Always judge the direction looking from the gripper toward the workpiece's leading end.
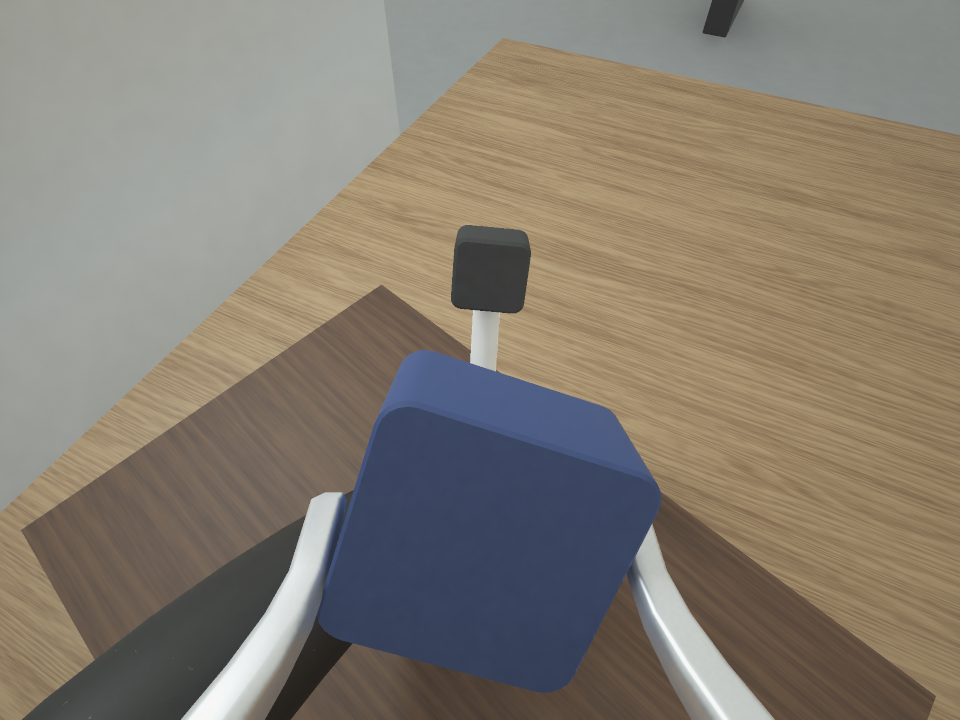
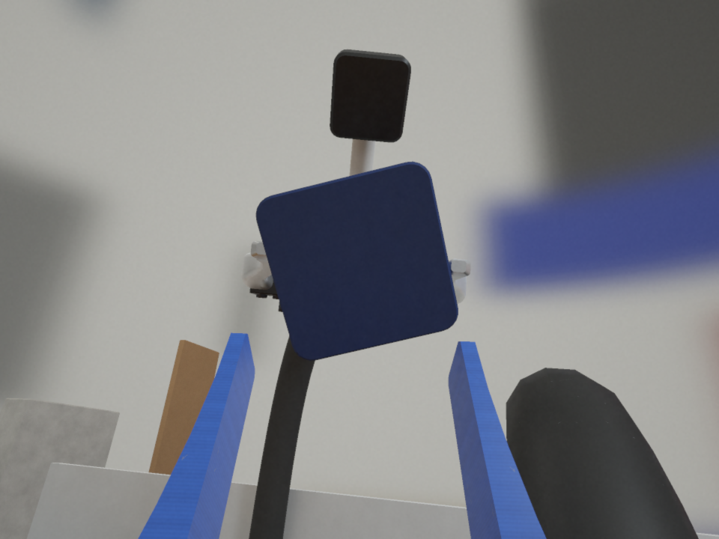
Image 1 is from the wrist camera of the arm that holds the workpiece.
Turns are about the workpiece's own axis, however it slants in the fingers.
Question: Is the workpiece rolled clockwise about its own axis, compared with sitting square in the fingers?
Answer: Yes
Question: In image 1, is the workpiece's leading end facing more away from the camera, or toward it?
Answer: Away
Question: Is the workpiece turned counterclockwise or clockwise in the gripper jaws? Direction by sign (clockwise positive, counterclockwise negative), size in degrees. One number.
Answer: 18.9
